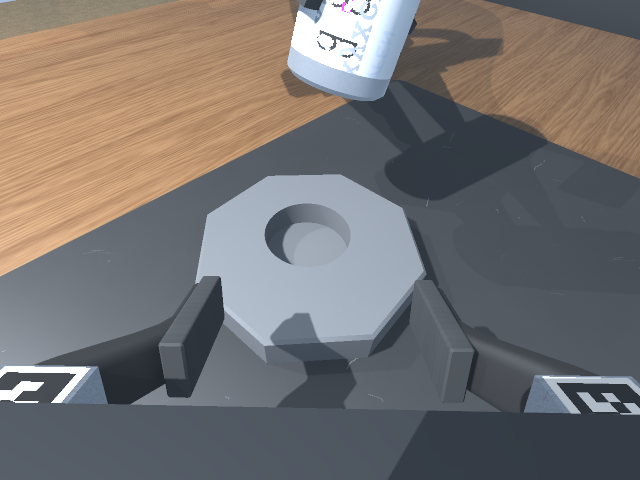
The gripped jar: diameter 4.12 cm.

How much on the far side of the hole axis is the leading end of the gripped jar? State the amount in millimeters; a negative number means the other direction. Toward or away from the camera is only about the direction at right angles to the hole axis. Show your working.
Bottom at [335, 82], hole at [307, 232]
Gap along the axis ≈ 63.6 mm
Pushed straight in, it lands at [326, 198]
Its miss has a component of 34.8 px to the far side
Scale that way ≈ 1.36 px/mm
Offset = 34.8 / 1.36 = 25.6 mm
Final answer: +25.6
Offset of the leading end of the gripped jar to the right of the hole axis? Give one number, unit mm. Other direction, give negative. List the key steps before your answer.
Bottom at [335, 82], hole at [307, 232]
Gap along the axis ≈ 63.6 mm
Pushed straight in, it lands at [326, 198]
Its miss has a component of 16.8 px right
Scale that way ≈ 1.94 px/mm
Offset = 16.8 / 1.94 = 8.7 mm
Final answer: +8.7
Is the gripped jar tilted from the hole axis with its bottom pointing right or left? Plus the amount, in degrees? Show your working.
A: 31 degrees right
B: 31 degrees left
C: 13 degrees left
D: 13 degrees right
Bottom at [335, 82]
20 mm back along its center line: [351, 28]
If it were straight, that would be at [339, 28]
The difference has a component of 12.4 px right
At about 2.69 px/mm, that's 12.4 / 2.69 = 4.6 mm
Its top leans asin(4.6 / 20) = 13° that way, so its bottom points left
Final answer: C
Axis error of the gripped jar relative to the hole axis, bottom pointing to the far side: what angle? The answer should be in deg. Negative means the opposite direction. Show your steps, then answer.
If it were straight, the gripped jar would be seen about 65° from end-on
It's seen about 77° from end-on
Its top leans 77 - 65 = 12° to the far side, so its bottom points to the near side
Final answer: -12
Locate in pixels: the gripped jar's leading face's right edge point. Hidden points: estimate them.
[377, 95]
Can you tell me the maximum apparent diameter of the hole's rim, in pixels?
86 px
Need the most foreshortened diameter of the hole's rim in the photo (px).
63 px
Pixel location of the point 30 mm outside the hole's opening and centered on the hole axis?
[309, 185]
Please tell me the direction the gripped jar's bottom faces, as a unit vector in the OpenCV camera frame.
[-0.27, 0.76, 0.58]
